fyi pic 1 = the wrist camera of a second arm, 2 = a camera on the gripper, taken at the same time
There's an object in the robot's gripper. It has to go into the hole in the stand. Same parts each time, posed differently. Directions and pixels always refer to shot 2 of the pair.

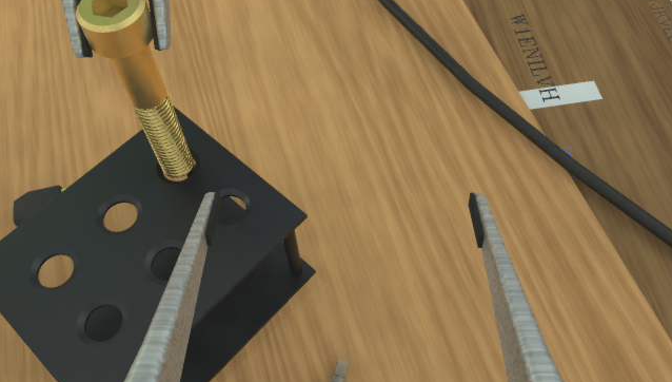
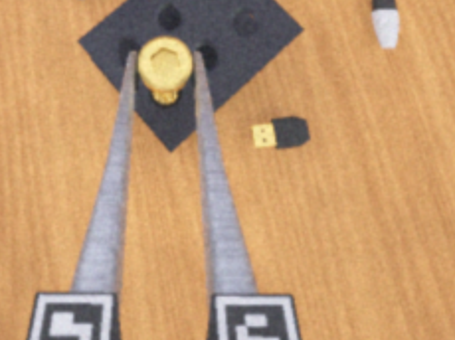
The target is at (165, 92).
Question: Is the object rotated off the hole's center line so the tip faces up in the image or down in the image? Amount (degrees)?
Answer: 0 degrees

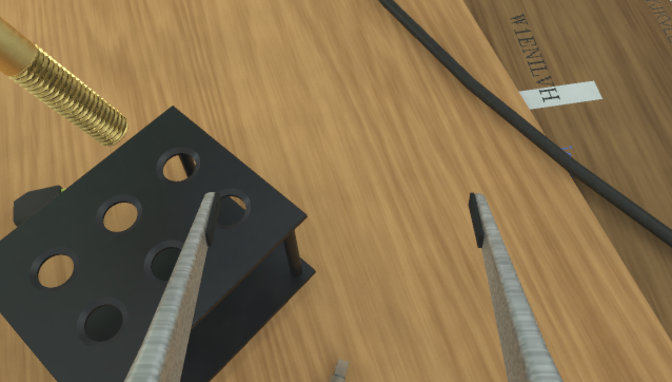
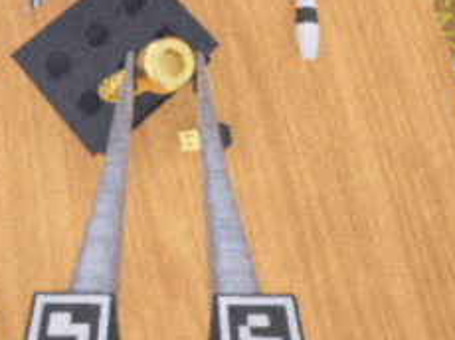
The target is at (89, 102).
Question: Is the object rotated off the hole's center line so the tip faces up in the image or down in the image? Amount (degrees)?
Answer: 0 degrees

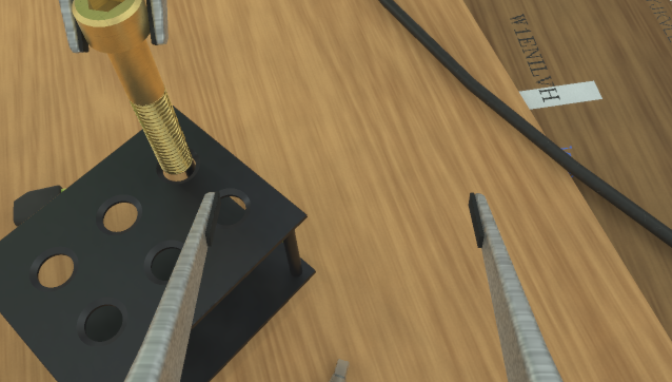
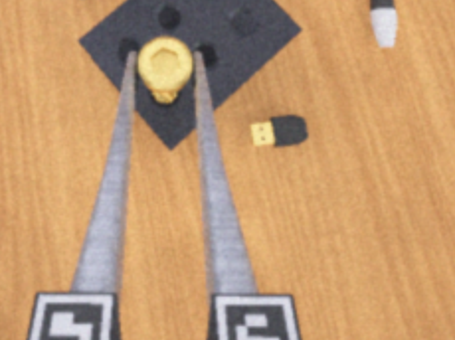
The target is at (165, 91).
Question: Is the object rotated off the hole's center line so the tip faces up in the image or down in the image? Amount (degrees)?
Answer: 0 degrees
